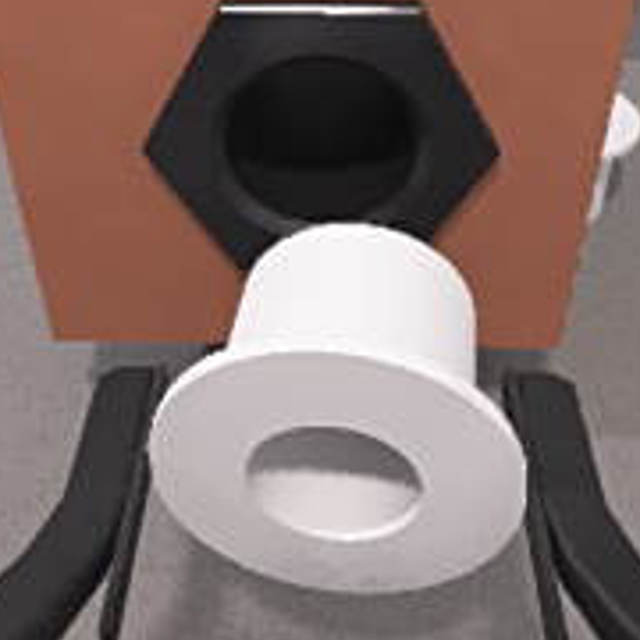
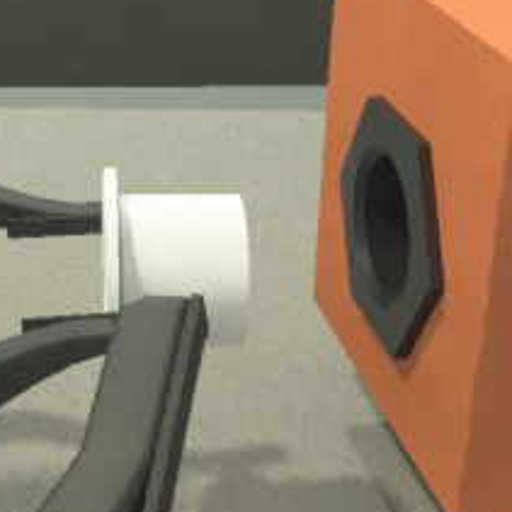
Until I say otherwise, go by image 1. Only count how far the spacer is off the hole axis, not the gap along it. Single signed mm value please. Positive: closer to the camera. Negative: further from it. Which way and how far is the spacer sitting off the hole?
-4.3

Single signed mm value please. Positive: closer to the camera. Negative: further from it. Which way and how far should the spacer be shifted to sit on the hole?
4.3

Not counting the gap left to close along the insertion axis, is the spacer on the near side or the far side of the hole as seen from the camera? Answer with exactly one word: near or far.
far

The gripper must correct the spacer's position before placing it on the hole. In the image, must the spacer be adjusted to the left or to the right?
To the left

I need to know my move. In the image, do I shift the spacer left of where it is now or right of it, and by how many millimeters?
Left of it, 5.3 mm

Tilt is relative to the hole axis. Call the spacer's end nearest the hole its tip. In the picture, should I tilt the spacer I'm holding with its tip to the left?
Yes

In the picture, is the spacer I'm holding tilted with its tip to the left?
No
